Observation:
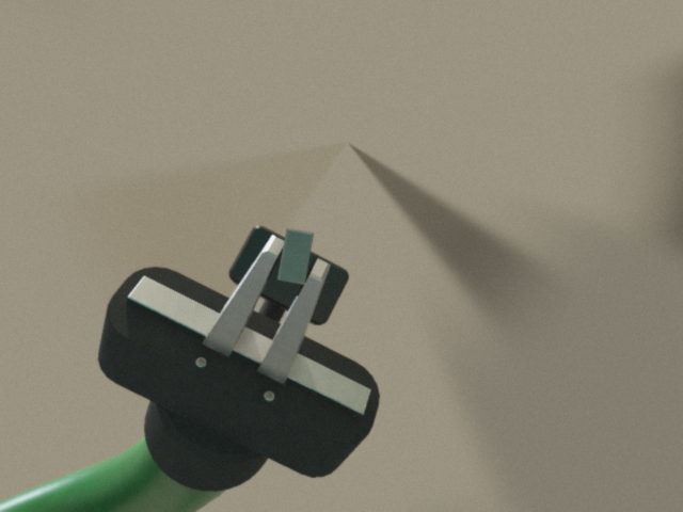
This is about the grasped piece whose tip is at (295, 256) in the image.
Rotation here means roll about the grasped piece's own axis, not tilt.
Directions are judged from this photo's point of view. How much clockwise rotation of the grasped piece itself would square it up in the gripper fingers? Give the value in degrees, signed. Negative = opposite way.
17

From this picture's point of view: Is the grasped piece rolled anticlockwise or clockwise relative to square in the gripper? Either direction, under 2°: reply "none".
Anticlockwise
